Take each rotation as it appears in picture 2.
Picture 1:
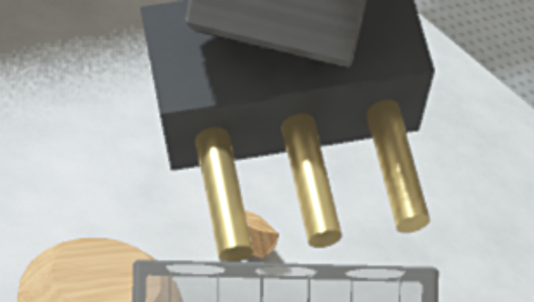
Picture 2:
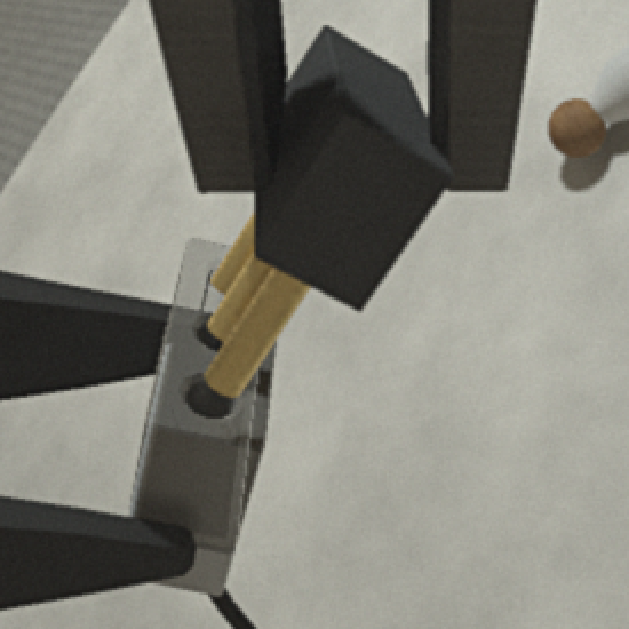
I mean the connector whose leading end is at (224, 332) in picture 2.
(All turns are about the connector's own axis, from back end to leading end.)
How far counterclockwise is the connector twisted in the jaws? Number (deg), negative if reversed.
9
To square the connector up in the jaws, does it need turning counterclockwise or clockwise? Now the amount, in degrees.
9° clockwise
